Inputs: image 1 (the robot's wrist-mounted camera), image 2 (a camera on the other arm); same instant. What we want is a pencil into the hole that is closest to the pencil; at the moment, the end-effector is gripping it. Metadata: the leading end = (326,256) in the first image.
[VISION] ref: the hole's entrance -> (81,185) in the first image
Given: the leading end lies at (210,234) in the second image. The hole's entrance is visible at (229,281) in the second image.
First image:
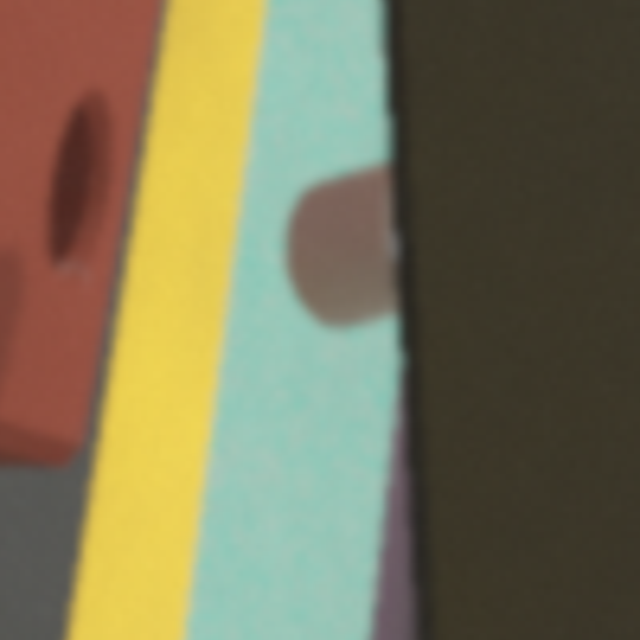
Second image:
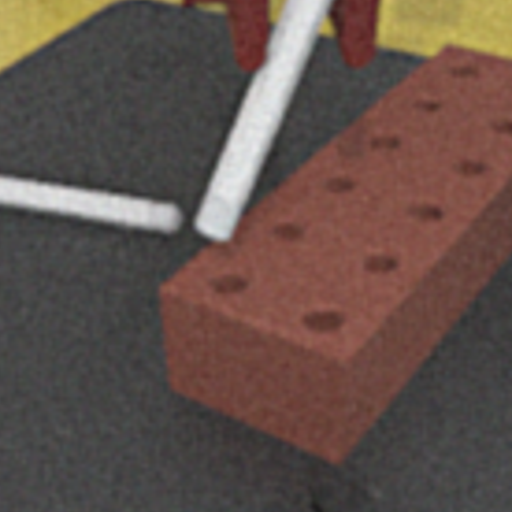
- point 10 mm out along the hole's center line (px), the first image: (230,190)
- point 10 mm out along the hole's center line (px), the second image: (228,252)
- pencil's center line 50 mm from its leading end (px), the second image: (286,54)
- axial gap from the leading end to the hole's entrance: 16 mm
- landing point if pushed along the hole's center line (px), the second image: (213,282)
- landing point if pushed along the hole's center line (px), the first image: (83,248)
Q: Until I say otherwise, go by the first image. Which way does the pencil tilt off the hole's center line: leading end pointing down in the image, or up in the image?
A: down
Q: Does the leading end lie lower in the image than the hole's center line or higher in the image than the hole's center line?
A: lower
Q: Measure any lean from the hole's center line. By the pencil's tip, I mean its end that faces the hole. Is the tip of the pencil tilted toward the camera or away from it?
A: away
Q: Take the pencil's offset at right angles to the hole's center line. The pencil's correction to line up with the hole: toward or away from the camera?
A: Toward
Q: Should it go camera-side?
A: Yes.
